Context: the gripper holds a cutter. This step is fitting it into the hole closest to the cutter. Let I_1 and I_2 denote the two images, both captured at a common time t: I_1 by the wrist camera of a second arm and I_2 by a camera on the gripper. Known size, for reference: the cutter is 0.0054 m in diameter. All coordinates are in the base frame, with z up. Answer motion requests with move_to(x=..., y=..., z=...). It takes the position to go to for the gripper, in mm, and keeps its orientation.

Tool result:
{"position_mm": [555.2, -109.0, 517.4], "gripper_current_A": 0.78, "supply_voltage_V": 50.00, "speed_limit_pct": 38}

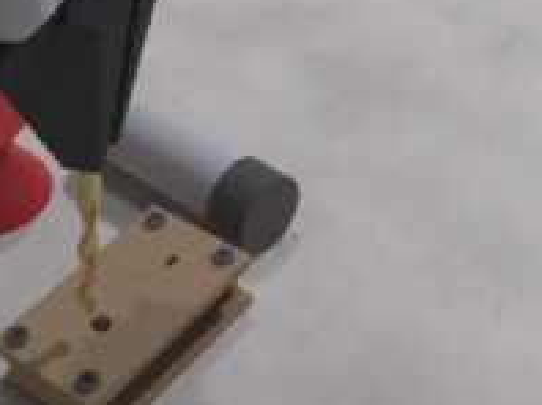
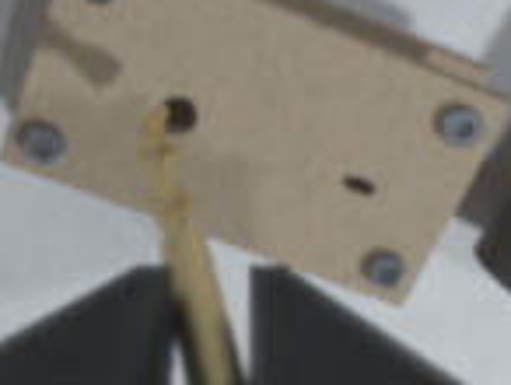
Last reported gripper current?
0.78 A
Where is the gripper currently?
[555.2, -109.0, 517.4]
